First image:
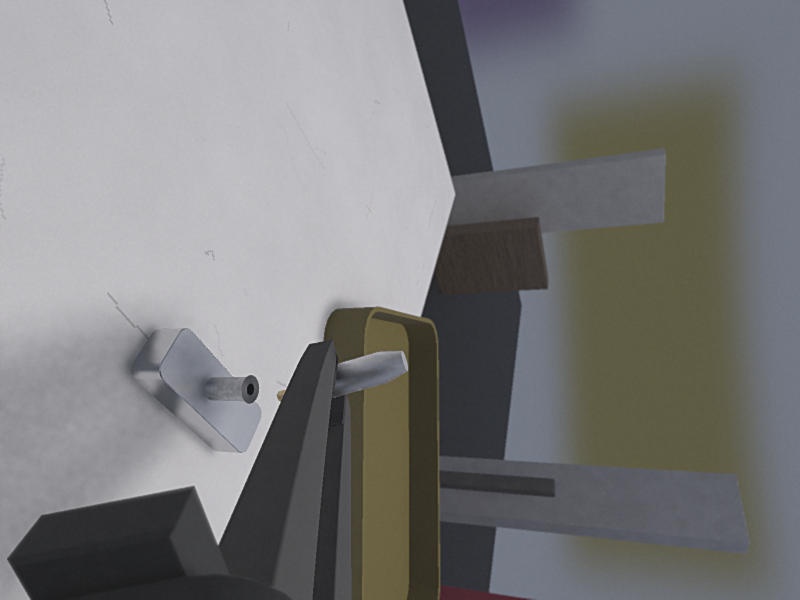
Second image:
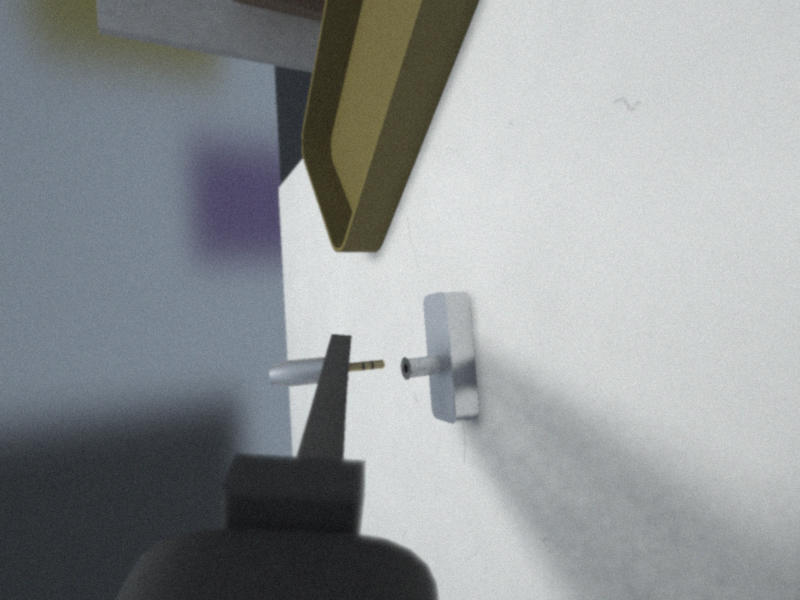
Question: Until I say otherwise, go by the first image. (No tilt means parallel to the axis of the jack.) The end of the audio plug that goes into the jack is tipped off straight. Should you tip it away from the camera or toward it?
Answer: away
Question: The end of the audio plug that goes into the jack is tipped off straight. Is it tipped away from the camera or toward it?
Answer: toward
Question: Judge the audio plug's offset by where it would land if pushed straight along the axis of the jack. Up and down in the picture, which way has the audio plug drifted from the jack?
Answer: Down
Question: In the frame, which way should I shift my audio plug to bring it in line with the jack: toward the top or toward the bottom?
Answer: top
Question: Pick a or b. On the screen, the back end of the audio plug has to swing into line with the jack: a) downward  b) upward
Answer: a
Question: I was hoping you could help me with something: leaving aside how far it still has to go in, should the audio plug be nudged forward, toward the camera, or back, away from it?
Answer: forward
